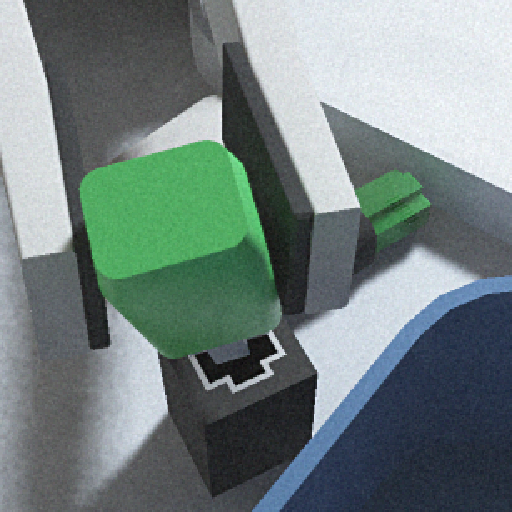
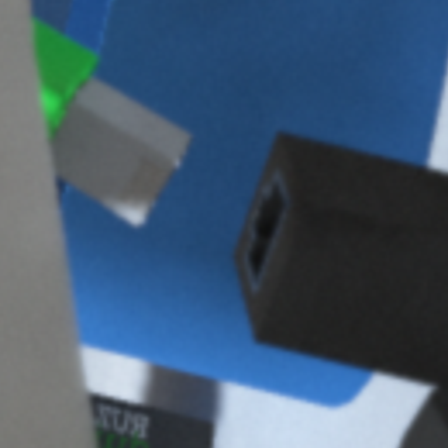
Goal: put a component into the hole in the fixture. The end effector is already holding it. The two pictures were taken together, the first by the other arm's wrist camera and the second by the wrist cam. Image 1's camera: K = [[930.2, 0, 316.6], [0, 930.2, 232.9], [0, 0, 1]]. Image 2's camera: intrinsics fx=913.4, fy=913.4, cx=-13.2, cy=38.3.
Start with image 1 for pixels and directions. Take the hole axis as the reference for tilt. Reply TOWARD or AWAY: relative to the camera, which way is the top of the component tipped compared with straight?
TOWARD

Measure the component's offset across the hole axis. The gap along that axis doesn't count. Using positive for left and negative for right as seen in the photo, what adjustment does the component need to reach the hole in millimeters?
-1.3 mm

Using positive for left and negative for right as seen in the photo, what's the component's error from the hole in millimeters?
+1.3 mm

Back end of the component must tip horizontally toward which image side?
Right

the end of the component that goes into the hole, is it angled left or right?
right

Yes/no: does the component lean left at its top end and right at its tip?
yes

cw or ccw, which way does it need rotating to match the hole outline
ccw

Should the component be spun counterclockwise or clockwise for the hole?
Counterclockwise

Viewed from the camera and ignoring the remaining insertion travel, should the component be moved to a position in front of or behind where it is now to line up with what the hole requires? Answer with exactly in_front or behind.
behind
